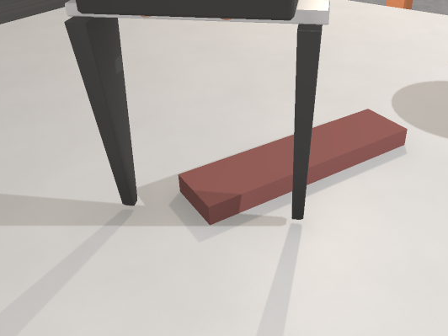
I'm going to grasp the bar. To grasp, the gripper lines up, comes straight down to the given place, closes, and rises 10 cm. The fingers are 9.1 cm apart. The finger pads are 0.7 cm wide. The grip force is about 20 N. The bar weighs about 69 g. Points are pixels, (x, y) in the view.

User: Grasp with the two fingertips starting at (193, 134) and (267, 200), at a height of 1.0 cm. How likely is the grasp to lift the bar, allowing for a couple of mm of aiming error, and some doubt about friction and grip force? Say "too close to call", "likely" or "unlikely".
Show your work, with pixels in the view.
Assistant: Way in: clear.
The fingers overlap it by 0.3 cm from their tips.
Width at the pads: 3.9 cm
Once gripped, the pads press on it about 10° from head-on.
Weight: about 69 g
Center of mass: (300, 158), 4.6 cm horizontally from the middle of where it's gripped
The pads can hold that.
Answer: likely
